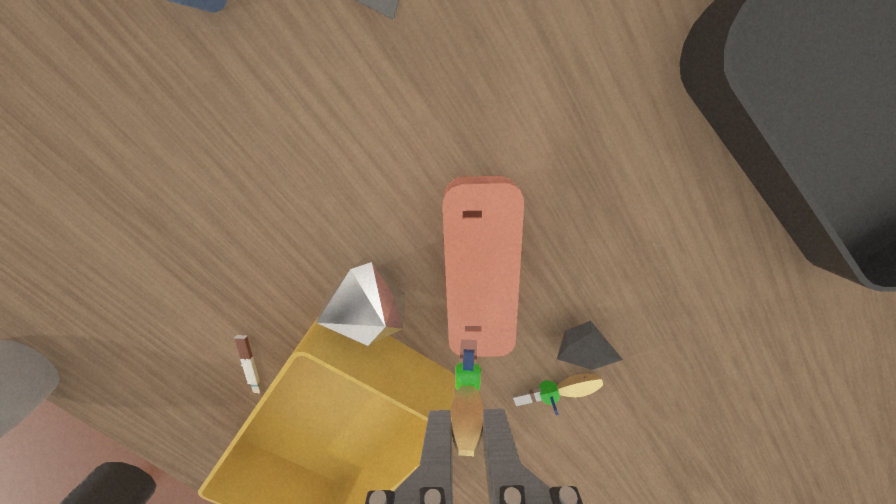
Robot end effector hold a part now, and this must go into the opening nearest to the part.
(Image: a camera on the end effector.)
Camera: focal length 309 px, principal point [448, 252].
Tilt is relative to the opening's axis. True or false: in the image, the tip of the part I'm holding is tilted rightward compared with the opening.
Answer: True
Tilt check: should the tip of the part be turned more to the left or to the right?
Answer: left
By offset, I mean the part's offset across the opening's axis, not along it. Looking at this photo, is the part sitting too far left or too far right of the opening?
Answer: It's sitting too far left.
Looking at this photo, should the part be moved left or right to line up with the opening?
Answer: It should be moved right.
